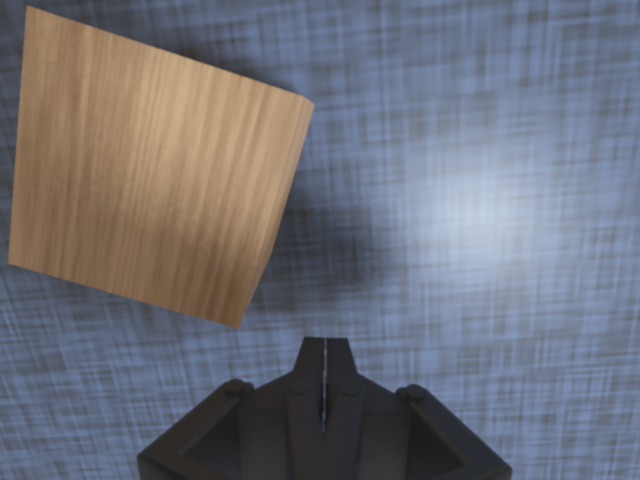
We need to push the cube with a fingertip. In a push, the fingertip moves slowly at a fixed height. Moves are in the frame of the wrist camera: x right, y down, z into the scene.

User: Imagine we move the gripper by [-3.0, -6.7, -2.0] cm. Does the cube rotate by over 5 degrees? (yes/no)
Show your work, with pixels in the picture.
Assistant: The push goes from [325, 368] to [209, 135].
In the picture, it goes mostly up.
The center of mass is at [188, 169]. Projected to the push's height, it's at [175, 174].
The push's line passes right of the center of mass.
Pushing up, right of the center of mass, turns it counterclockwise.
Answer: yes

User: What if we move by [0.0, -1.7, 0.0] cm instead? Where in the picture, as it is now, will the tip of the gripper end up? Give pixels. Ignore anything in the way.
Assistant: [325, 315]

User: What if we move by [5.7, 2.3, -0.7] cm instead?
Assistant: [521, 456]

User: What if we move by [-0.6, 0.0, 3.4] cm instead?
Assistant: [309, 340]

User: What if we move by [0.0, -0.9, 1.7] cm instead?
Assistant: [324, 326]

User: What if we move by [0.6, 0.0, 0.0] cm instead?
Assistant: [343, 368]

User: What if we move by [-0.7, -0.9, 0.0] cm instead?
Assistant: [301, 339]

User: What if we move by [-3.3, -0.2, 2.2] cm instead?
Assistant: [233, 343]
